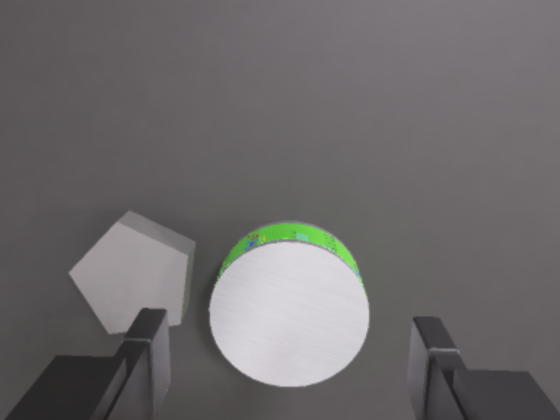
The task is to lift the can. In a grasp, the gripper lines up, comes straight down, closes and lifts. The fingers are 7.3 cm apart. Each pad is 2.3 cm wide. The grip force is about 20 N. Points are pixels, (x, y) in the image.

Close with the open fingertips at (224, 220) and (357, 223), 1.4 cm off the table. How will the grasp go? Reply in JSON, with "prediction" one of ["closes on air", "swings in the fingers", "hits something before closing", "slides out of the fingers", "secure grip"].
{"prediction": "slides out of the fingers"}
